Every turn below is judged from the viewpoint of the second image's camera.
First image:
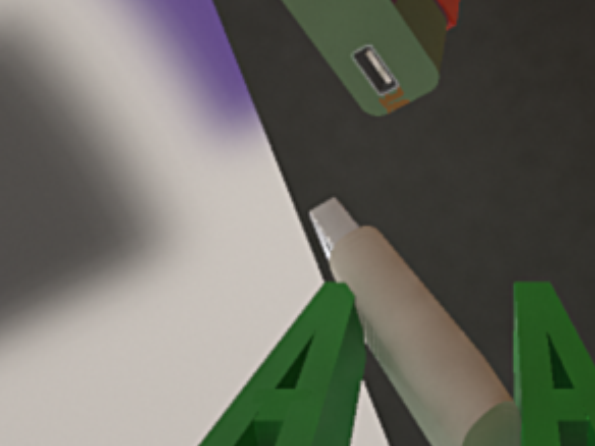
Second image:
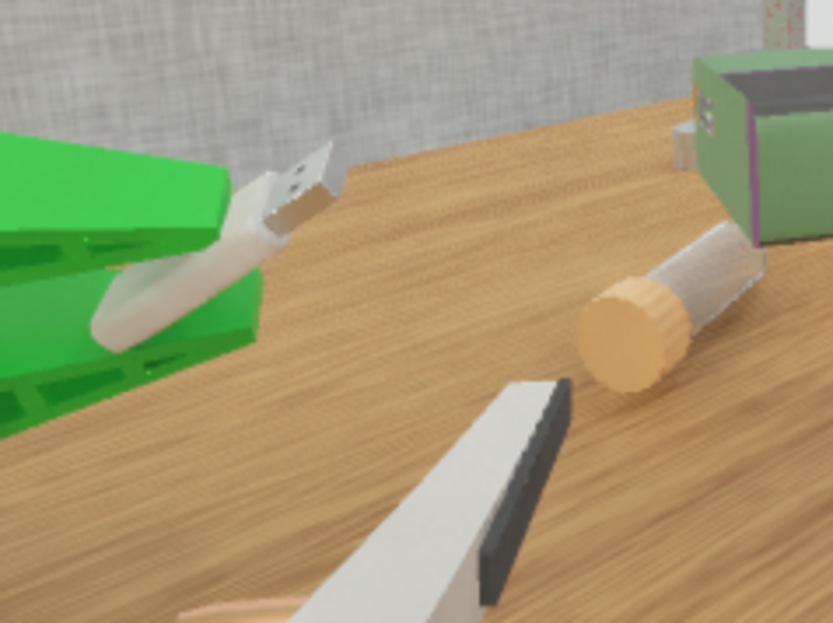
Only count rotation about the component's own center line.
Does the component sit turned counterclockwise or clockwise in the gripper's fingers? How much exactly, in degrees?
Clockwise, 14°
